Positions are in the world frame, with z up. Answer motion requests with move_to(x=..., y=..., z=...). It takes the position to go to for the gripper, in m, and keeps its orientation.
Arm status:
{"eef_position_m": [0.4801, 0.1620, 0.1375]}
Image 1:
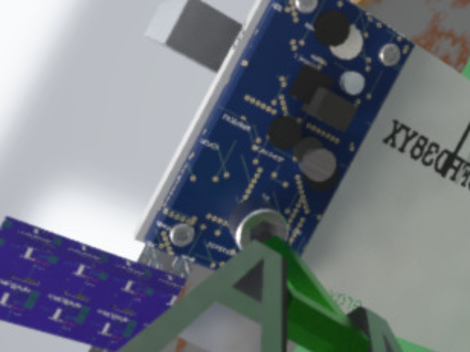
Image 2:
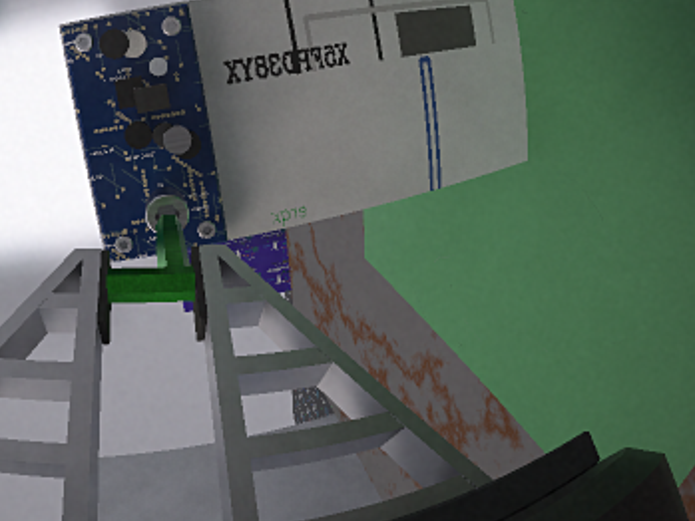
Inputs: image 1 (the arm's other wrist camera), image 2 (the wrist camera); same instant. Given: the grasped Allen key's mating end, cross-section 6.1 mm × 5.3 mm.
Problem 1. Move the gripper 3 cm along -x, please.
move_to(x=0.4501, y=0.1620, z=0.1375)
